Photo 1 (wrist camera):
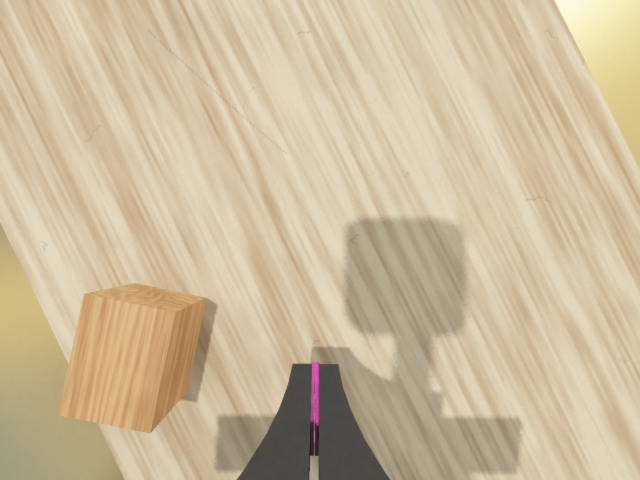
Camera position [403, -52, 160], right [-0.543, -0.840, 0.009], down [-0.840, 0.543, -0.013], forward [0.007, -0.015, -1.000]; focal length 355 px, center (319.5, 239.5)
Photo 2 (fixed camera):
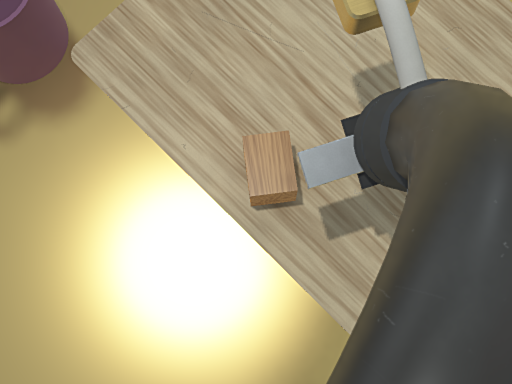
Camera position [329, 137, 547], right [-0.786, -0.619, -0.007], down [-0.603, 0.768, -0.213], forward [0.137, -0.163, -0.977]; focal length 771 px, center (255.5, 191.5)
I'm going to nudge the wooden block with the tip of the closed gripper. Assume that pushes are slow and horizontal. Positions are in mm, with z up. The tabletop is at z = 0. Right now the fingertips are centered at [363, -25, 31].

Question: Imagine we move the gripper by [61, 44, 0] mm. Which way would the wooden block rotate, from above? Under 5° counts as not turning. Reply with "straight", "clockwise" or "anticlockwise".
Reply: anticlockwise

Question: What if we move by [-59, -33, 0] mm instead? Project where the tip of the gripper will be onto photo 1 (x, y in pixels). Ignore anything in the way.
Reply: [481, 463]
